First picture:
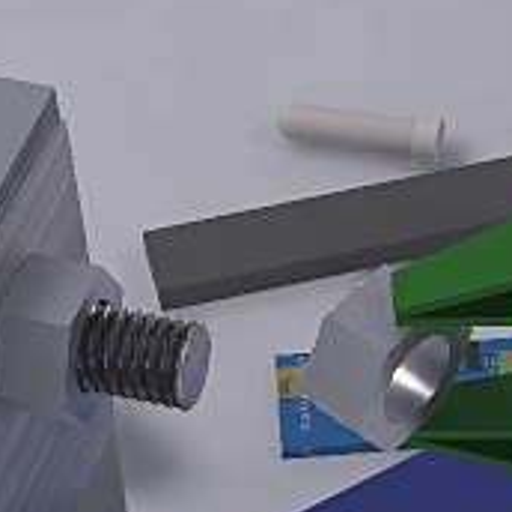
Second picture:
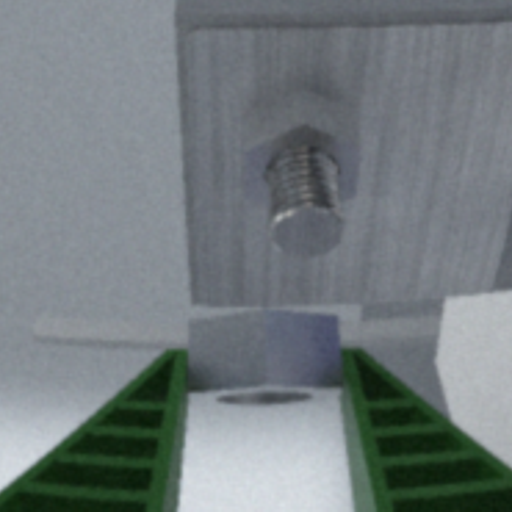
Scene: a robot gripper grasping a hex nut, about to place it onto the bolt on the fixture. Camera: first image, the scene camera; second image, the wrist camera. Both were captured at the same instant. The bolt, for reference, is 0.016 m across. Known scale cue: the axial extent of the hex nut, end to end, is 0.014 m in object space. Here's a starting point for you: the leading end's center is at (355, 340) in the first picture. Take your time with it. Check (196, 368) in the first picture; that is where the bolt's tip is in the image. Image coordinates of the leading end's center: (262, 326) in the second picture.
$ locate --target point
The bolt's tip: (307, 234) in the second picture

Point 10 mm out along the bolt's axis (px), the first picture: (251, 379)
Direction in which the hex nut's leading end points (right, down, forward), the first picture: [-0.74, -0.51, 0.43]
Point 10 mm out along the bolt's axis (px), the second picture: (311, 270)
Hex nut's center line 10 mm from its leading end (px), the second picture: (264, 379)
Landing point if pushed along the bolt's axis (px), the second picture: (259, 220)
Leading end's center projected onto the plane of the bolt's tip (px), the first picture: (200, 309)
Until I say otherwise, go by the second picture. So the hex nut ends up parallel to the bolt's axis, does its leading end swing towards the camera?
No
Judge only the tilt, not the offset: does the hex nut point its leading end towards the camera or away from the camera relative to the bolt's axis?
Towards
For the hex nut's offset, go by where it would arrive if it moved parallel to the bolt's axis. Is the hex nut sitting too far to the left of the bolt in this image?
Yes
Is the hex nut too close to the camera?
Yes.
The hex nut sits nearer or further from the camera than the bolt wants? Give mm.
Nearer, 5.2 mm.
